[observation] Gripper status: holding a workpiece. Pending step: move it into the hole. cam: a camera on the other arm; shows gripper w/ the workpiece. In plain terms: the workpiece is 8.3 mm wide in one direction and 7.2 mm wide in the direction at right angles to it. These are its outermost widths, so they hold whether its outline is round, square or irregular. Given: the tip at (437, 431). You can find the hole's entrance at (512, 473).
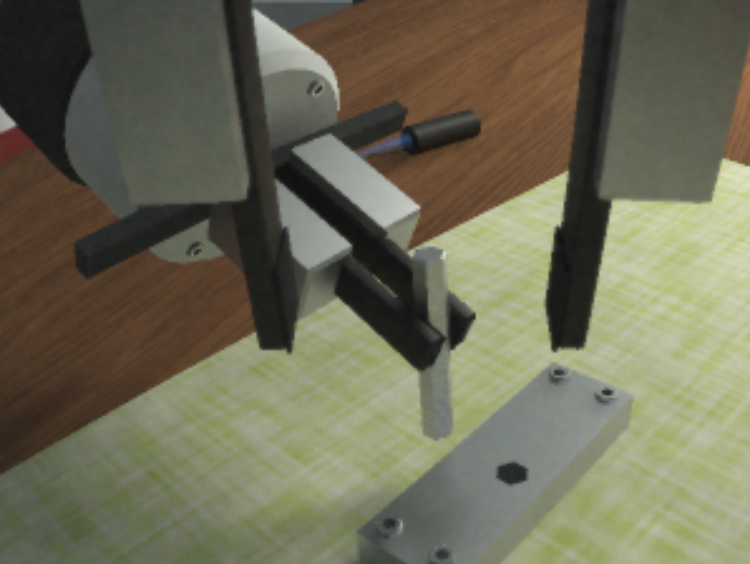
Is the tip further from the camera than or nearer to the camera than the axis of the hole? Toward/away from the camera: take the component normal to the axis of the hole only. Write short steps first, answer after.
Tip at (437, 431), hole at (512, 473)
Gap along the axis ≈ 1.9 mm
Pushed straight in, it lands at (438, 437)
Its miss has a component of 36.4 px further from the camera
Scale that way ≈ 2.67 px/mm
Offset = 36.4 / 2.67 = 13.6 mm
Final answer: further
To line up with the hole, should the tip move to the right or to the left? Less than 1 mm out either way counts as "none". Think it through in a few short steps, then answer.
Tip at (437, 431), hole at (512, 473)
Gap along the axis ≈ 1.9 mm
Pushed straight in, it lands at (438, 437)
Its miss has a component of 73.9 px to the left
Scale that way ≈ 4.01 px/mm
Offset = 73.9 / 4.01 = 18.4 mm
Final answer: right
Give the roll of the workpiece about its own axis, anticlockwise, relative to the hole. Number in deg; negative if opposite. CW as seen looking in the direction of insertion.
-1
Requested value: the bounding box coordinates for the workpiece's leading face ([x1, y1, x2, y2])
[425, 423, 450, 440]
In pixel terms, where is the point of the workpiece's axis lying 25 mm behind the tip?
(434, 350)
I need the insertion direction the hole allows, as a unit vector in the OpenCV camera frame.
[0.06, 0.80, 0.60]
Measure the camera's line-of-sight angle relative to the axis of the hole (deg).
47
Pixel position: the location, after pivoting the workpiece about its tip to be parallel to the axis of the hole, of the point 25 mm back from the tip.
(434, 350)
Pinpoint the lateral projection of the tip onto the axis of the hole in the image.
(512, 467)
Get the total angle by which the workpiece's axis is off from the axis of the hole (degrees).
0
